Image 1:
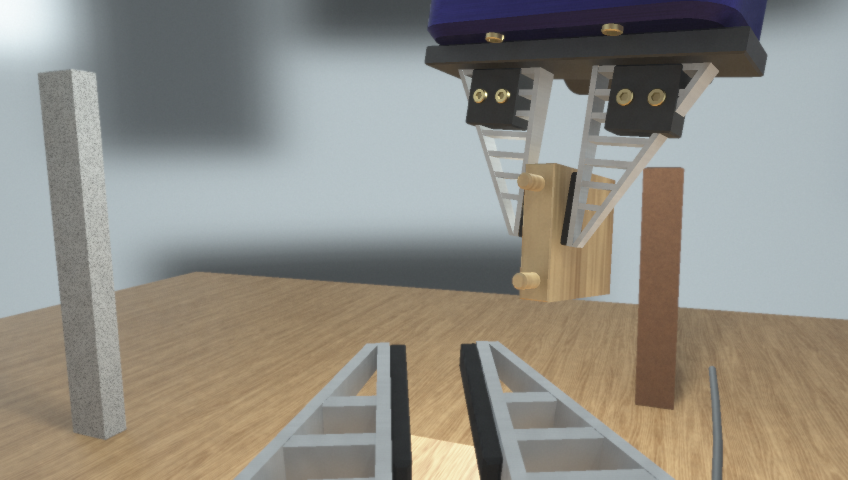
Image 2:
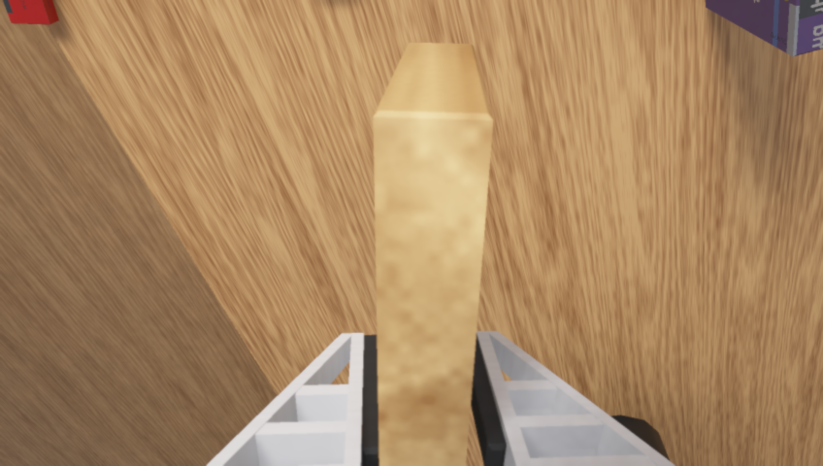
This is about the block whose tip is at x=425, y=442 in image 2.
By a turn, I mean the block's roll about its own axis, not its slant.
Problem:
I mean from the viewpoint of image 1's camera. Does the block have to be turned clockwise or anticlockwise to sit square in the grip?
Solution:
clockwise
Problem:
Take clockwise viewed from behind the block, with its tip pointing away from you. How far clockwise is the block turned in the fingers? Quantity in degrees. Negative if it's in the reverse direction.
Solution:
7.1
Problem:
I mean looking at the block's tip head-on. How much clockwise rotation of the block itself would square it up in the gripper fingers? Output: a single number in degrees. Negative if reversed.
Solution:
7.1
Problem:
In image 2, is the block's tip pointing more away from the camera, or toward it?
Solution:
away
